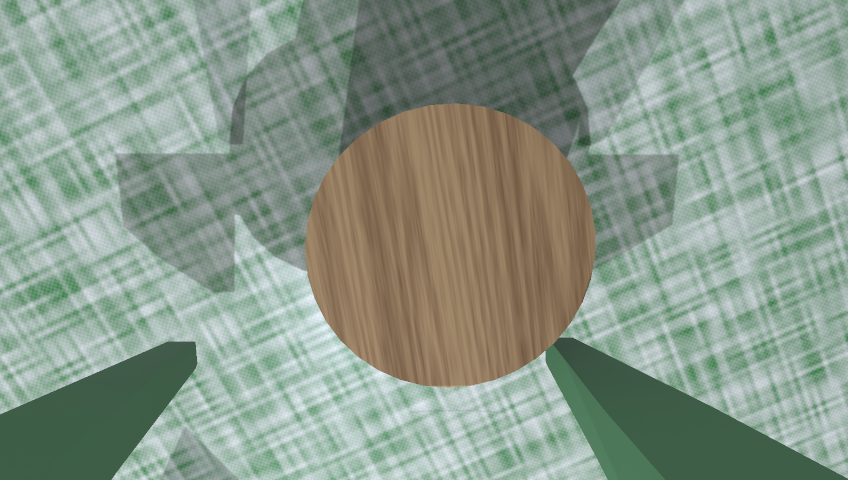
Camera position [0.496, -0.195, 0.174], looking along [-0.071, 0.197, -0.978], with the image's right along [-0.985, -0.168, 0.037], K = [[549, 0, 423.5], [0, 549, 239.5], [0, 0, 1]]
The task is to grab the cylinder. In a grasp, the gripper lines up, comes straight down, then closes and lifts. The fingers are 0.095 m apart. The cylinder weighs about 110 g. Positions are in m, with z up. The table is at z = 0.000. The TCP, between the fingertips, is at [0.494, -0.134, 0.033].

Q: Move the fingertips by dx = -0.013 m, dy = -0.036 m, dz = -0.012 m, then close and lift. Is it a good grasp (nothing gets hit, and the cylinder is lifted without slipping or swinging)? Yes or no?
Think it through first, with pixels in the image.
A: Open fingertips: [270, 222] and [606, 221]
Their height above the table: 0.021 m
Way in: clear.
The fingers overlap it by 0.027 m from their tips.
Width at the pads: 0.067 m
Once gripped, the pads press on it head-on.
Weight: about 110 g
Center of mass: [444, 233], 0.003 m horizontally from the middle of where it's gripped
The pads can hold that.
Answer: Yes

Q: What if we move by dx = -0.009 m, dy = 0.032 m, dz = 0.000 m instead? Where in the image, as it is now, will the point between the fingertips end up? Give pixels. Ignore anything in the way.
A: [386, 460]

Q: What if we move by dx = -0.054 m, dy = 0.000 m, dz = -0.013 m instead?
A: [551, 357]
